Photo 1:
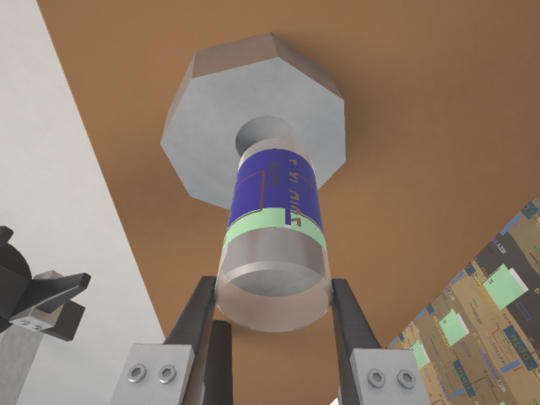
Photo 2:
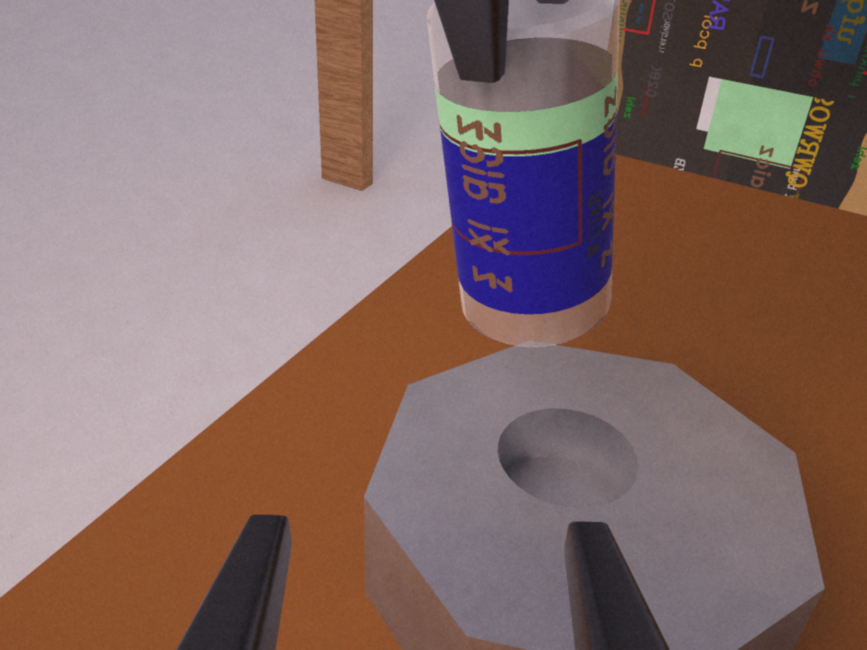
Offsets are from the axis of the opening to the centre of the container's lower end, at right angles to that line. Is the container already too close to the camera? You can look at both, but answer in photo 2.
No
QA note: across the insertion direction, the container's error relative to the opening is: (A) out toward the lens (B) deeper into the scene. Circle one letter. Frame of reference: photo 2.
B
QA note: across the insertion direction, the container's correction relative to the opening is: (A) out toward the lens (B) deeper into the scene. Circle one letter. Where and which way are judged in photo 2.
A
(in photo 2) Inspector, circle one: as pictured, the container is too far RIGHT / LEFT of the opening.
Left
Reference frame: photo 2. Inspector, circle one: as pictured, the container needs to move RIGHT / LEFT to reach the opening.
Right
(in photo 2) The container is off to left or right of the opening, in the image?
Left
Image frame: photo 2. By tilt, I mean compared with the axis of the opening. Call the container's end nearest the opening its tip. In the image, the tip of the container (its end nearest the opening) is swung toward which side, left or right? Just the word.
right
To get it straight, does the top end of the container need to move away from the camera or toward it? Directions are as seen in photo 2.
Away
